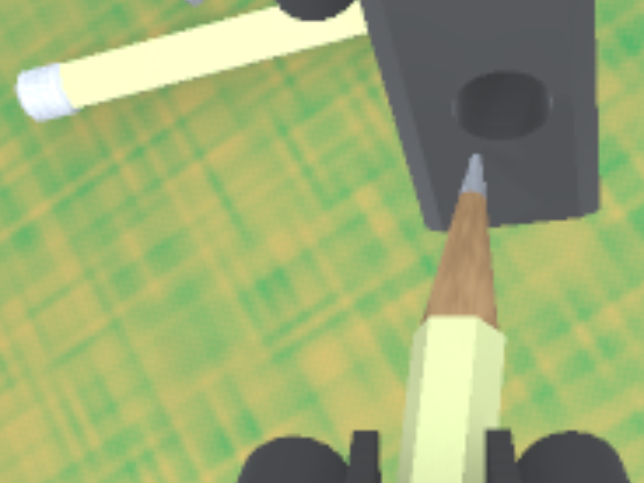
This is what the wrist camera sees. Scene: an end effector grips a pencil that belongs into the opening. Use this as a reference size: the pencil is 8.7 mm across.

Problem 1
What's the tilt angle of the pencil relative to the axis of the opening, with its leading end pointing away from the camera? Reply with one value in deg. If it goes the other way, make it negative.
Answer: -3
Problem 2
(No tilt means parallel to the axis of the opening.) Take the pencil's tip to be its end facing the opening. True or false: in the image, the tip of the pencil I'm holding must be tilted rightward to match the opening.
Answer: False
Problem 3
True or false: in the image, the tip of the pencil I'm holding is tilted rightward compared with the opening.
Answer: True
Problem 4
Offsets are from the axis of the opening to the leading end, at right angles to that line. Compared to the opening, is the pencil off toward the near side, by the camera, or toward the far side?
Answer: Toward the far side, 5.6 mm.
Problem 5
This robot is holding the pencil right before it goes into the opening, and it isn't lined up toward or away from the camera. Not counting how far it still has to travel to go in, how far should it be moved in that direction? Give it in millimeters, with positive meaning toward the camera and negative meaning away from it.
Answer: +5.6 mm
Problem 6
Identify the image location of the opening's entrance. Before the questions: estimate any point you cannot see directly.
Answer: [502, 107]
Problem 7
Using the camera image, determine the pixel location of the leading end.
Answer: [476, 156]
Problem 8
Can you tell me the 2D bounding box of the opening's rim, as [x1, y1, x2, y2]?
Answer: [452, 71, 552, 140]
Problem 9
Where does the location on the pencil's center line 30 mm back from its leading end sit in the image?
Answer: [449, 438]
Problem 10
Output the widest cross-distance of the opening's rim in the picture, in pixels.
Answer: 100 px
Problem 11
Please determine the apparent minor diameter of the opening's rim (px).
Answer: 68 px
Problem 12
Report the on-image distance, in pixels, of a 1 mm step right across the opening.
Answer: 10.6
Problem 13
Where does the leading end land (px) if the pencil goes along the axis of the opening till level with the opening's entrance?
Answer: [476, 147]
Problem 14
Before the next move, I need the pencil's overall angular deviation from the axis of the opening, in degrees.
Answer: 7°
